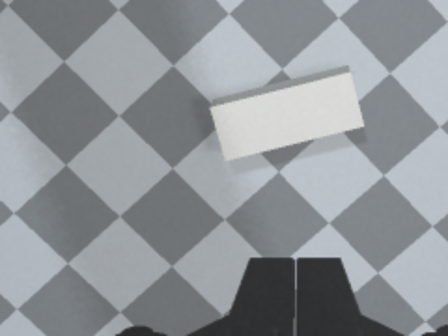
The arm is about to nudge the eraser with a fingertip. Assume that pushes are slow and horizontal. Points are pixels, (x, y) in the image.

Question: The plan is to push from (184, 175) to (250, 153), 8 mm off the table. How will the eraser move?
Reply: It slides, and turns counterclockwise by about 10° (seen from above).
